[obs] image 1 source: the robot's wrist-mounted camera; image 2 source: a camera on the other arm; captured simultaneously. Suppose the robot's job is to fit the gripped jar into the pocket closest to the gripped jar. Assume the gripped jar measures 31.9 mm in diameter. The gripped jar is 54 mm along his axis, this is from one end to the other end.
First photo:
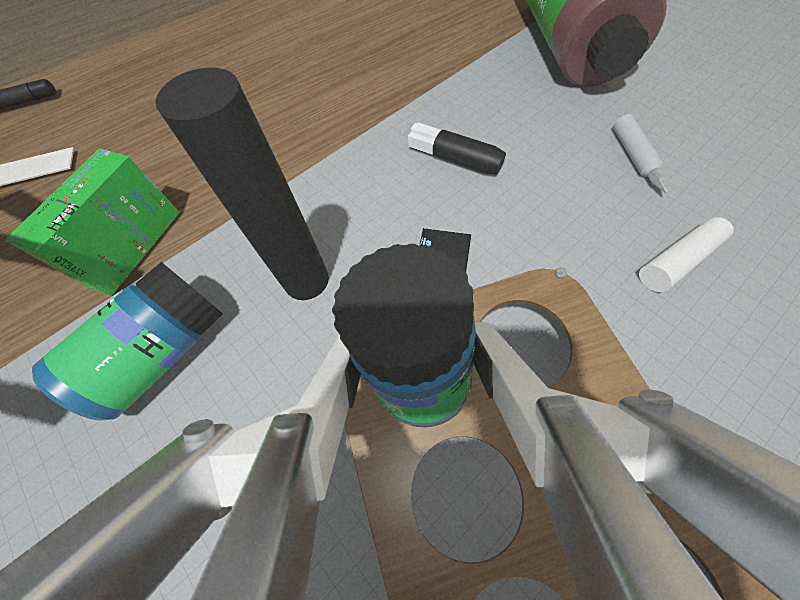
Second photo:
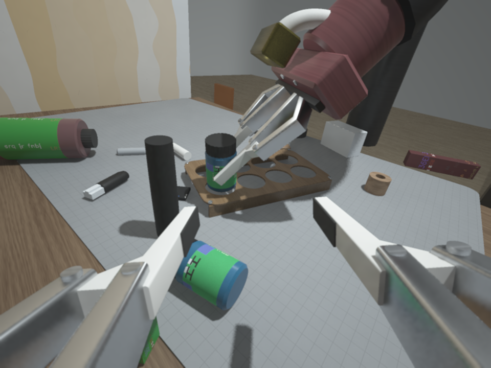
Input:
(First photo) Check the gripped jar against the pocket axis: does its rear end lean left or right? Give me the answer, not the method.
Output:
Left

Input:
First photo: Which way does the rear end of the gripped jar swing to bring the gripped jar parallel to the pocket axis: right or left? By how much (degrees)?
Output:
5 degrees right

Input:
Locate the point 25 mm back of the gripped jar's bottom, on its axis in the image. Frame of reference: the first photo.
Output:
(415, 350)

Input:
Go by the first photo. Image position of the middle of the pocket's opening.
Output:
(423, 376)

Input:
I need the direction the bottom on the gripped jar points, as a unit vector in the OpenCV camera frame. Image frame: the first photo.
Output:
[0.14, 0.49, 0.86]

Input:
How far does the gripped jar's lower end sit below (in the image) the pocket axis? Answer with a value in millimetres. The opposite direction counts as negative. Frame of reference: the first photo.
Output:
1.2

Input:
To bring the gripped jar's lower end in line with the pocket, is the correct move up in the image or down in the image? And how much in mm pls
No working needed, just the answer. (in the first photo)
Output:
1.2 mm up

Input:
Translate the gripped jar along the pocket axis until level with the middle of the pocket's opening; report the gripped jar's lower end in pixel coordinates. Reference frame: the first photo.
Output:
(423, 380)

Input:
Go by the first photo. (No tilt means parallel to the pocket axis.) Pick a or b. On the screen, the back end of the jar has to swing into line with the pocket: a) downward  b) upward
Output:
a

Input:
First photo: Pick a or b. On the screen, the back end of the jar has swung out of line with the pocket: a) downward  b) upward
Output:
b

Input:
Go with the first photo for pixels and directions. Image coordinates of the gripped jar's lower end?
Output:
(423, 378)

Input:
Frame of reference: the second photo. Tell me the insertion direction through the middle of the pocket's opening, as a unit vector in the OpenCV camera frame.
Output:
[-0.09, 0.85, 0.52]

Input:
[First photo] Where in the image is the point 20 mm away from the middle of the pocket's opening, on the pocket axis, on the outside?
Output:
(423, 359)

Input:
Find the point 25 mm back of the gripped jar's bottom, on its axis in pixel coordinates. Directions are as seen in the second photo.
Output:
(221, 165)

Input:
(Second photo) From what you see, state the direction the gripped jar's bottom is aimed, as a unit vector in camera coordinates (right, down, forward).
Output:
[-0.04, 0.80, 0.60]

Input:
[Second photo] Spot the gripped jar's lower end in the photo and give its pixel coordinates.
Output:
(221, 184)

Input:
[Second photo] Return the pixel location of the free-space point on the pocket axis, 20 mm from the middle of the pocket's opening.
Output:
(221, 170)

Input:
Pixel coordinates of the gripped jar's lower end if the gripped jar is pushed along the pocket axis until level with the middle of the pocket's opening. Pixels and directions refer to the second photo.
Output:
(221, 186)

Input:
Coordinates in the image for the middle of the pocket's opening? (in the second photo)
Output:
(220, 186)
